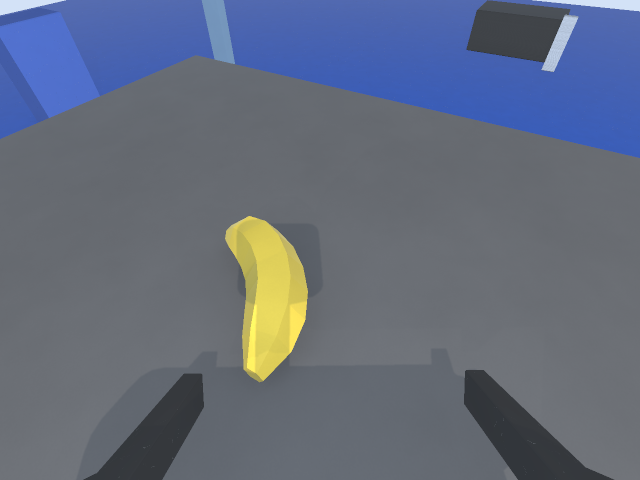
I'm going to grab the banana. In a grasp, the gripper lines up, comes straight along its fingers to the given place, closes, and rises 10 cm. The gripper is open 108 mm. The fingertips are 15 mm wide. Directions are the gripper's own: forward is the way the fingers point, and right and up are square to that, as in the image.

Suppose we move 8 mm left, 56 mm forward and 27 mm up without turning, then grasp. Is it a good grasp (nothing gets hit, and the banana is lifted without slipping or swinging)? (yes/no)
yes

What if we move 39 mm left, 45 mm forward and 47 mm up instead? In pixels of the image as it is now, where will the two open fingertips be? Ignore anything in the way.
[154, 260] and [358, 257]
